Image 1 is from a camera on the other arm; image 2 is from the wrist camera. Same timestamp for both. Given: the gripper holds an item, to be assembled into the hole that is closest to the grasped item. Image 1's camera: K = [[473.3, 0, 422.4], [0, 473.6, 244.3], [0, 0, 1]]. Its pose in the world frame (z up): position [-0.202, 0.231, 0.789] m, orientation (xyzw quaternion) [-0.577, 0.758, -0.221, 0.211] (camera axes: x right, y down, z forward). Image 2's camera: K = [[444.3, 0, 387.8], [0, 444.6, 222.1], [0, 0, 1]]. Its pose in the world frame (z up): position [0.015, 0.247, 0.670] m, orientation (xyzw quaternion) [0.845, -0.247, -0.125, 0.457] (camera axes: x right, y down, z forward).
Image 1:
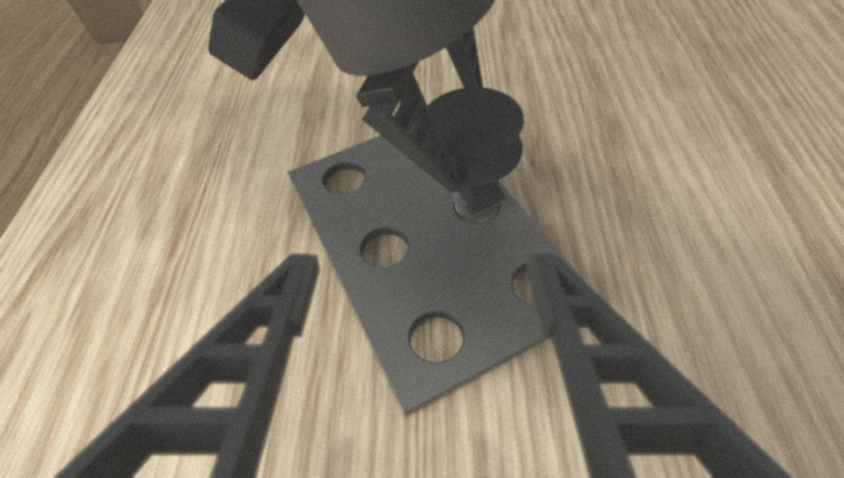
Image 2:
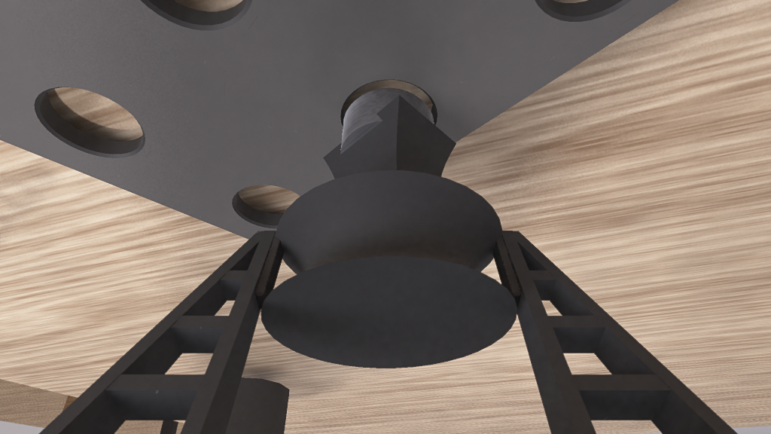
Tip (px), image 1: (476, 203)
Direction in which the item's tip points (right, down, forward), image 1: [0.13, 0.58, 0.80]
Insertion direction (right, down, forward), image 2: [-0.02, -0.83, 0.55]
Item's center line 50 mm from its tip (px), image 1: (472, 138)
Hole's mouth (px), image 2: (389, 119)
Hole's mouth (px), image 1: (476, 205)

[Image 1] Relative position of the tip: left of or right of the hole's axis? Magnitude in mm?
0.0 mm
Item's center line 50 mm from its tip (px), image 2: (388, 275)
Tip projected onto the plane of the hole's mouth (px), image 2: (388, 119)
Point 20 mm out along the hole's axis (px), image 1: (477, 181)
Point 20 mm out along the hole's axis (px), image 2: (390, 172)

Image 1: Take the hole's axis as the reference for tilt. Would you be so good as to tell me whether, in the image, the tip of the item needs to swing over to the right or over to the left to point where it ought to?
It needs to swing 4° over to the left.

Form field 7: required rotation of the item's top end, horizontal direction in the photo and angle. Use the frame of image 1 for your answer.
Right, 4°
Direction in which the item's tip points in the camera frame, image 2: [0.00, -0.79, 0.61]
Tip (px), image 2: (388, 124)
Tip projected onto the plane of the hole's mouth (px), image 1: (476, 205)
